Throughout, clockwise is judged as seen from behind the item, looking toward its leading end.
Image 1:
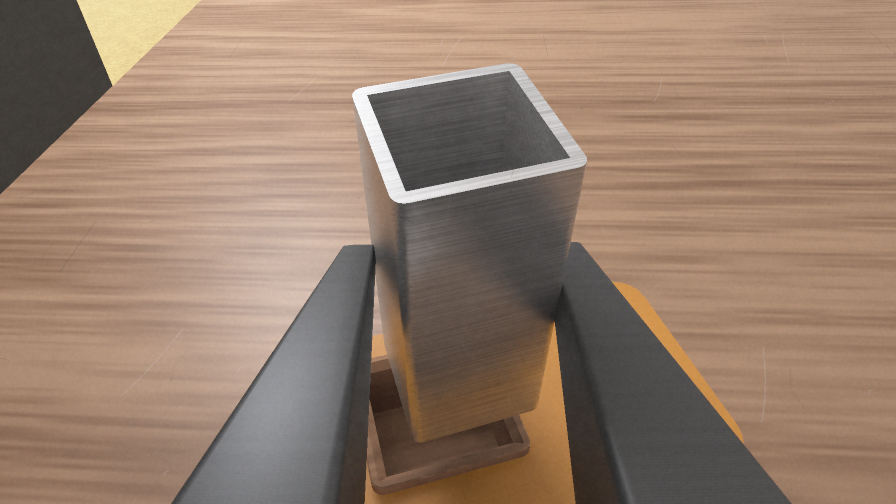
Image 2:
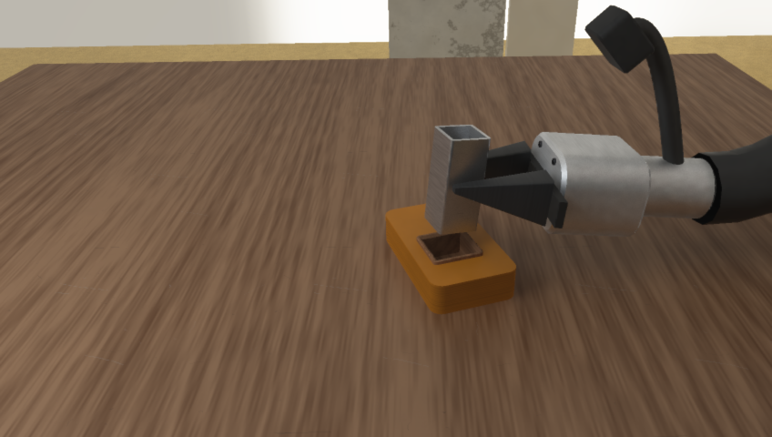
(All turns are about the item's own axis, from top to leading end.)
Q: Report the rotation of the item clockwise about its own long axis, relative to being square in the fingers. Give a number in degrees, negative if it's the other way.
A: -16
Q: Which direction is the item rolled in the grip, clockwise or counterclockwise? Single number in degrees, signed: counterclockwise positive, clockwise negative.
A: +16
